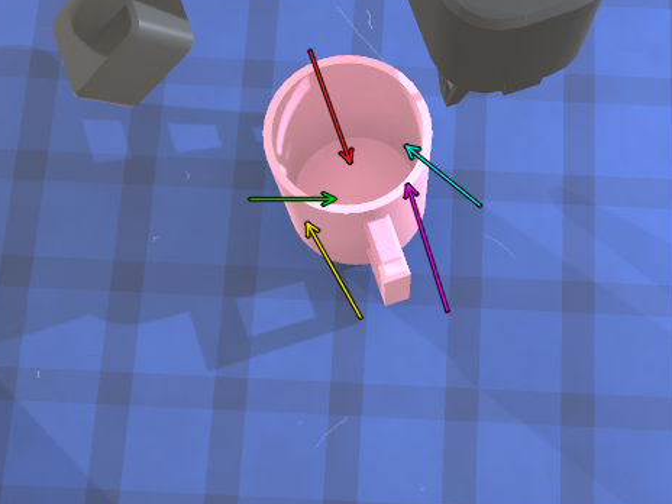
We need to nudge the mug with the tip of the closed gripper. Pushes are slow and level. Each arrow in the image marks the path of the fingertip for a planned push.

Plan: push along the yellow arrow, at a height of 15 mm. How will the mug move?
It slides, and turns clockwise by about 25° (seen from above).
